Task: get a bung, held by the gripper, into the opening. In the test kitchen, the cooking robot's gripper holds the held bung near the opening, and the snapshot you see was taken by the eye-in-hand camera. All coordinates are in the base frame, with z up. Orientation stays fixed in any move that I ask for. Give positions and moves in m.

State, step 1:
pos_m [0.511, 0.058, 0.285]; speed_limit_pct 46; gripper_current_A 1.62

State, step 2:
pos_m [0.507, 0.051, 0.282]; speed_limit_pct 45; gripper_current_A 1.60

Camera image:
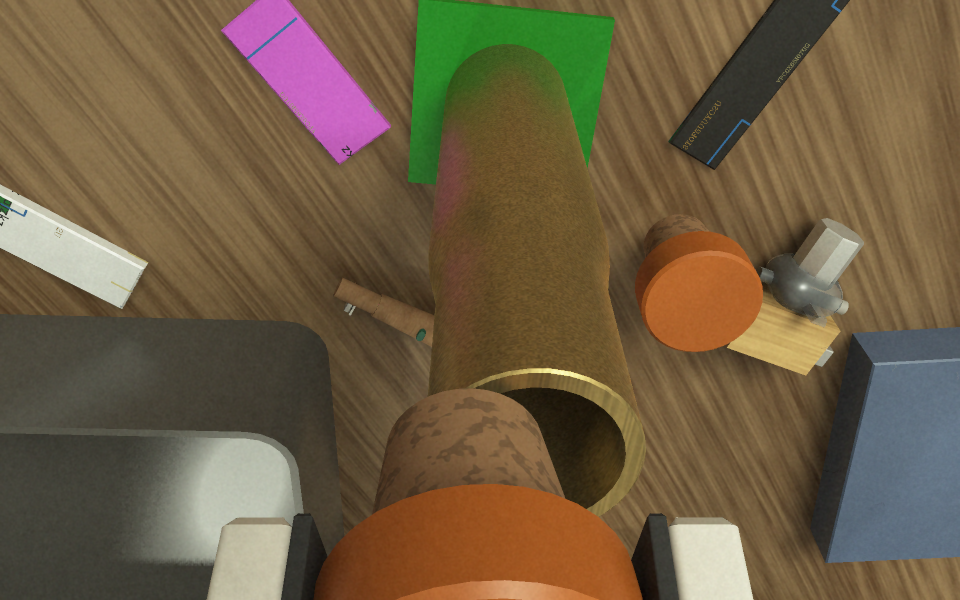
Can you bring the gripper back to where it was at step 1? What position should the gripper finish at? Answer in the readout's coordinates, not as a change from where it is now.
[0.511, 0.058, 0.285]
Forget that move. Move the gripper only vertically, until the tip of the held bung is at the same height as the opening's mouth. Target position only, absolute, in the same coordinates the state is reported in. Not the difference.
[0.507, 0.051, 0.280]
